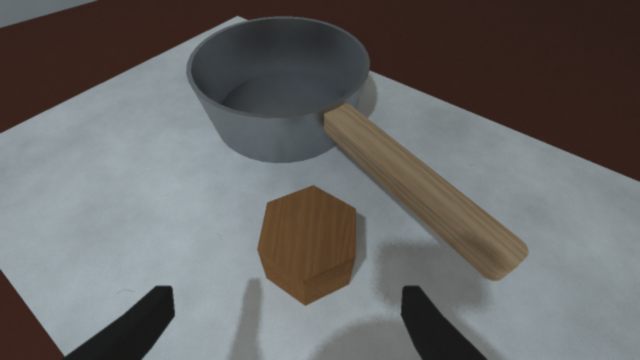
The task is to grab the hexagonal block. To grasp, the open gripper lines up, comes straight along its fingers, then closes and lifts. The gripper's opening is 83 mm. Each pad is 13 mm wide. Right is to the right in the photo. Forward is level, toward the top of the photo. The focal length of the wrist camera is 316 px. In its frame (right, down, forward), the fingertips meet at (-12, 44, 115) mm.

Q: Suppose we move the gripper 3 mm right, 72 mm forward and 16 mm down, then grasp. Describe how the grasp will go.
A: The fingers miss it, and close on air.

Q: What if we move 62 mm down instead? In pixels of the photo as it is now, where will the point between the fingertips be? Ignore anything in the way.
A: (296, 339)

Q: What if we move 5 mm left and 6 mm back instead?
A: (272, 318)

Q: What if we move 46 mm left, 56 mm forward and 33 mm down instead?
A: (215, 215)

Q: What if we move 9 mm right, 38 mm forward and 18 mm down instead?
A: (313, 232)

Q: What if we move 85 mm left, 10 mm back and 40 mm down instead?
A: (100, 352)

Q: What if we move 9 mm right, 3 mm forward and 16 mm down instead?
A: (313, 306)

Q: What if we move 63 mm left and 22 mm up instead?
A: (77, 277)

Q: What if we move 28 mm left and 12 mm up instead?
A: (201, 289)
